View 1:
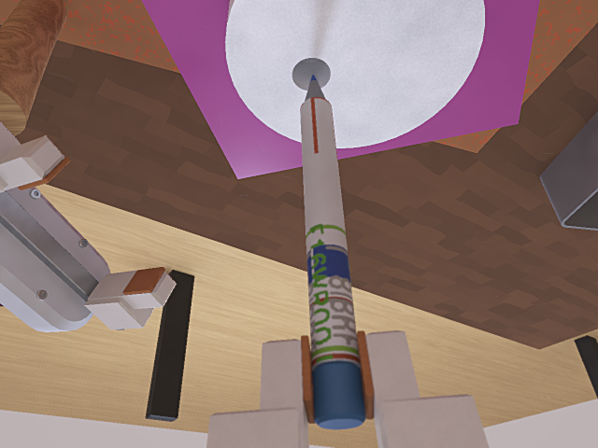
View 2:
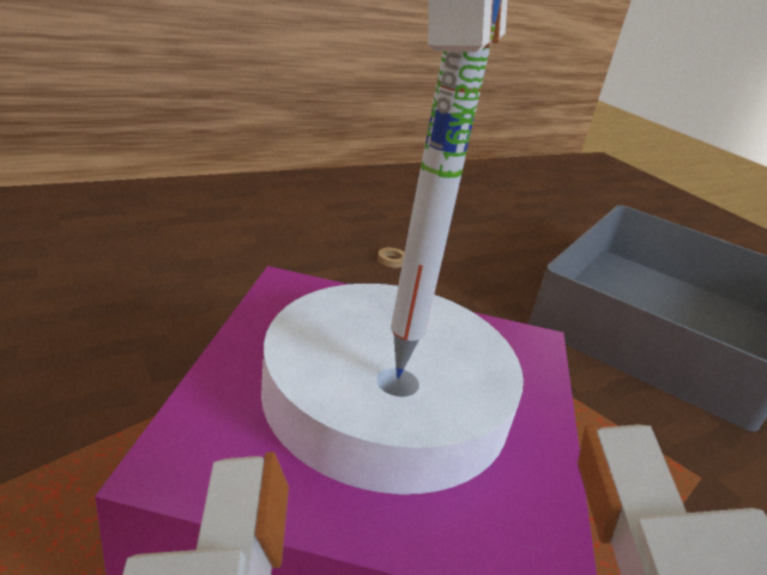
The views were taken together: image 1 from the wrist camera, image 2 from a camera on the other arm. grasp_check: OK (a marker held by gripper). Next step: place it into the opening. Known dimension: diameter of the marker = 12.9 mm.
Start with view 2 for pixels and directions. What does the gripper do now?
It's lined up and straight, so guide it straight in.
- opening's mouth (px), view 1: [311, 74]
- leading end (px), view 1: [313, 76]
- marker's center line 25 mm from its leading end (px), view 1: [316, 114]
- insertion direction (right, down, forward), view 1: [-0.03, -0.80, 0.59]
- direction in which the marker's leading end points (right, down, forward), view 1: [-0.03, -0.80, 0.60]
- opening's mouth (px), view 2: [397, 382]
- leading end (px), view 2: [398, 377]
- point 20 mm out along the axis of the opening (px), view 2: [406, 340]
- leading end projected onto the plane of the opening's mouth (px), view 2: [397, 380]
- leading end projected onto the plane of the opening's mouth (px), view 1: [313, 73]
